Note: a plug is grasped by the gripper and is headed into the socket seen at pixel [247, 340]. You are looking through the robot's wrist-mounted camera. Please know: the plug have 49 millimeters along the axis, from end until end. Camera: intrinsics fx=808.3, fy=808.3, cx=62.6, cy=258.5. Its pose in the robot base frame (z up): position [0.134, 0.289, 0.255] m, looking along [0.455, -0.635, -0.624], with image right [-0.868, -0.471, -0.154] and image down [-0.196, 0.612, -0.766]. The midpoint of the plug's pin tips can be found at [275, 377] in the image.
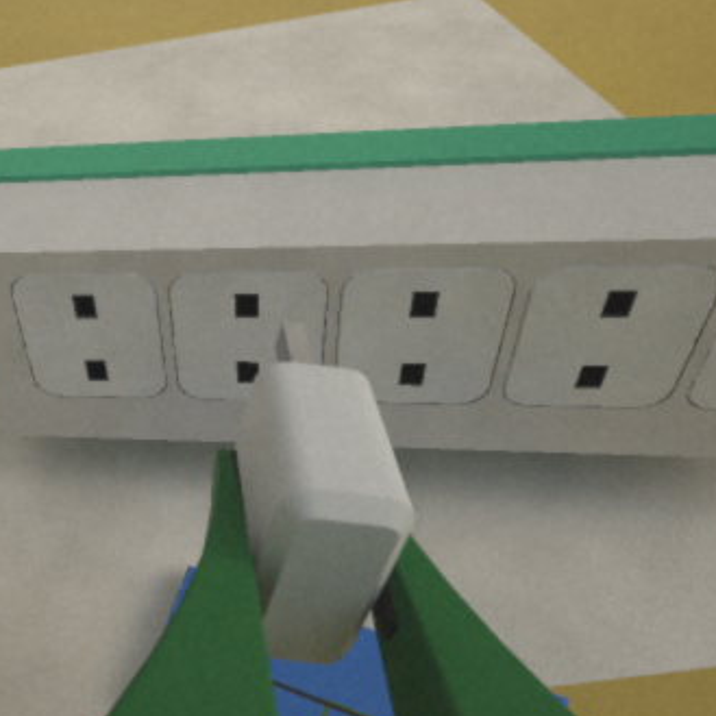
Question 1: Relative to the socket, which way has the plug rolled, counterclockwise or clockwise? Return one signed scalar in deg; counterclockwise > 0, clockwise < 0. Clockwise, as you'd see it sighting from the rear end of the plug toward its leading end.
-13
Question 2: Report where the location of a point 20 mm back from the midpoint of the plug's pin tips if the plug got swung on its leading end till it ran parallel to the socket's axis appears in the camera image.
[279, 460]
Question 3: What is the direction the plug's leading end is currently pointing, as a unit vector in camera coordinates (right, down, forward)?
[0.08, -0.55, 0.83]
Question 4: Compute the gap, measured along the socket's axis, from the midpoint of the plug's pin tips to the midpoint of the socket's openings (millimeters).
23.6
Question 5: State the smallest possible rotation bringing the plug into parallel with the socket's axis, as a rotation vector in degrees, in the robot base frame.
[-6, -2, -5]
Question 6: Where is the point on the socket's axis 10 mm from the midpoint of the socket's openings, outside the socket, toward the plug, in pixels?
[247, 372]
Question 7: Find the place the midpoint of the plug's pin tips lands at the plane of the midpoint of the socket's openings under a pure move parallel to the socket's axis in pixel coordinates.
[270, 296]
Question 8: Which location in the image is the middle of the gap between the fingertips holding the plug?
[288, 463]
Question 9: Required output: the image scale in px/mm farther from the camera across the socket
3.0
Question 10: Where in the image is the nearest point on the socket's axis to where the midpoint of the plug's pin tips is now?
[248, 421]
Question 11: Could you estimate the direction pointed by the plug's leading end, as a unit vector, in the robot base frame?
[0.42, -0.90, -0.11]
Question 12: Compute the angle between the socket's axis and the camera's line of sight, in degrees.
46
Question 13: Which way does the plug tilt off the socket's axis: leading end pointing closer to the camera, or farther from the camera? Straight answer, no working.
farther
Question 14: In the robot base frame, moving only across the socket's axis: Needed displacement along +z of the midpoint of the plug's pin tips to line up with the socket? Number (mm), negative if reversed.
-13.8
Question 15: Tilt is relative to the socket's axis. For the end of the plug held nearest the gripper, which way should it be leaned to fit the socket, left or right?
left
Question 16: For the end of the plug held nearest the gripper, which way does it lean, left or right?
right
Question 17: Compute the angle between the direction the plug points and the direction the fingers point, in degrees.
0
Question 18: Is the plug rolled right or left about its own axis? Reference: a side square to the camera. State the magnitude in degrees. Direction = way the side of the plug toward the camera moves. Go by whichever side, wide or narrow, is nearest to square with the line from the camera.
22° right
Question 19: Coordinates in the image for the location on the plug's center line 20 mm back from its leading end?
[290, 452]
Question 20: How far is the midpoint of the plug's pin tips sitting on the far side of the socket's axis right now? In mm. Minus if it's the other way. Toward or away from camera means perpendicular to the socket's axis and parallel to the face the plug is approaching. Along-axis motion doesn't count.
-13.7
